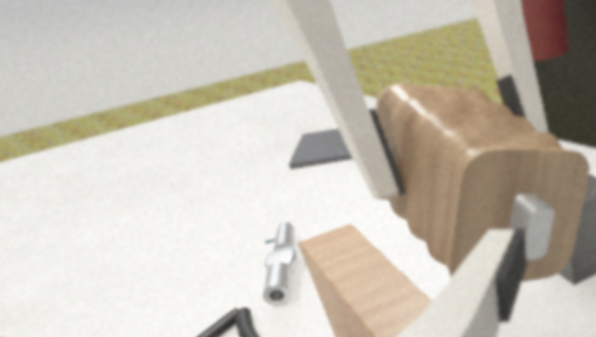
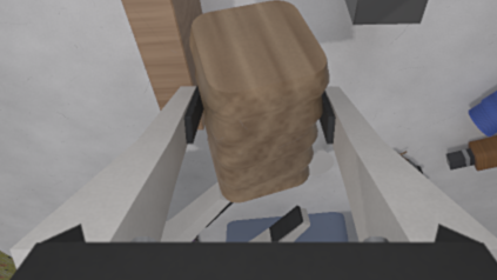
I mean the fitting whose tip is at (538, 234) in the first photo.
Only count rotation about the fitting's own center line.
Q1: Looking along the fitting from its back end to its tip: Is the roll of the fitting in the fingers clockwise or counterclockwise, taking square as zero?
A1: Counterclockwise

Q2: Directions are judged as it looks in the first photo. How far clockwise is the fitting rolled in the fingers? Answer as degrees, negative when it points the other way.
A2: 17

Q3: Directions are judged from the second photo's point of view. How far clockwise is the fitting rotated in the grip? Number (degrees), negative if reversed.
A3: -17

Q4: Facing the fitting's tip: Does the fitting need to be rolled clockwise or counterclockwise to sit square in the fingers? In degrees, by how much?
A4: 17° counterclockwise
